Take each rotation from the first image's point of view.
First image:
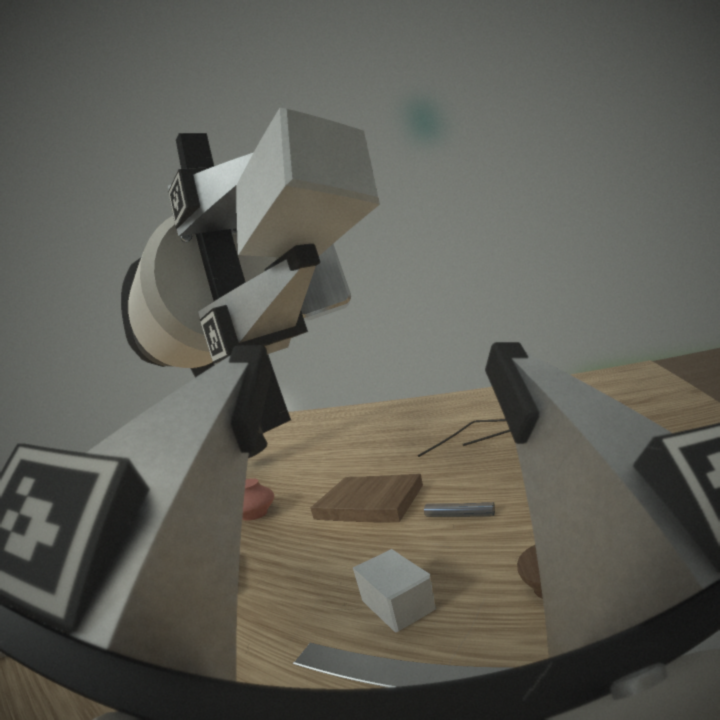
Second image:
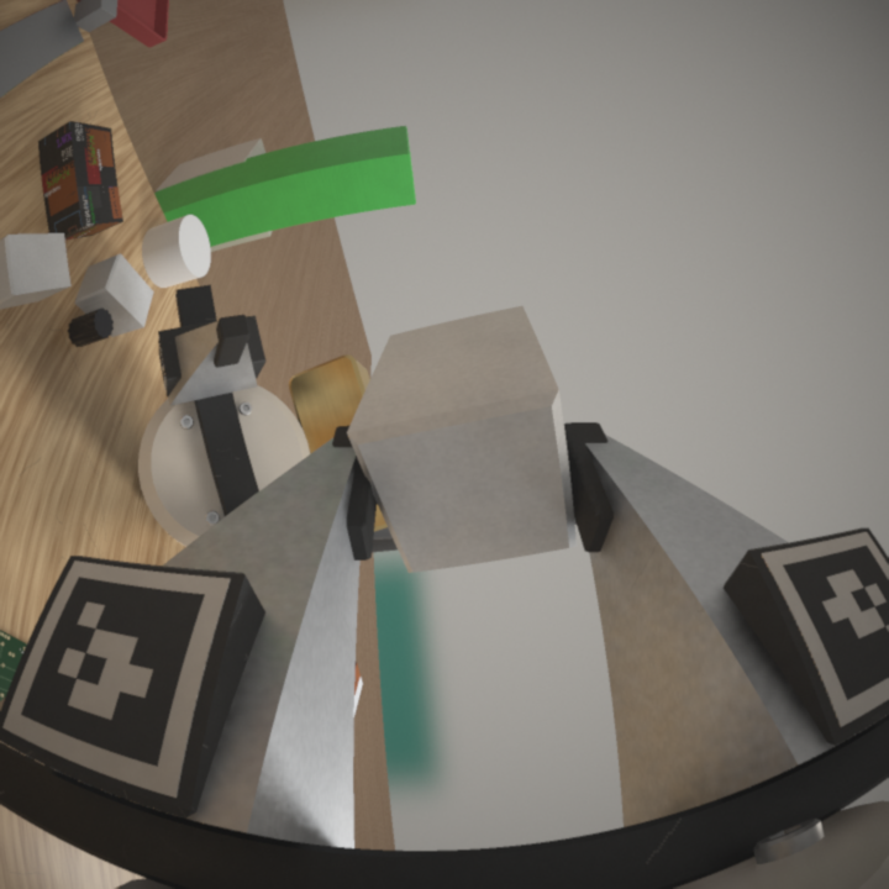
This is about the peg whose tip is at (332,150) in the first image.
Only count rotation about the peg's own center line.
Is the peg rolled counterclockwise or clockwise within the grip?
clockwise
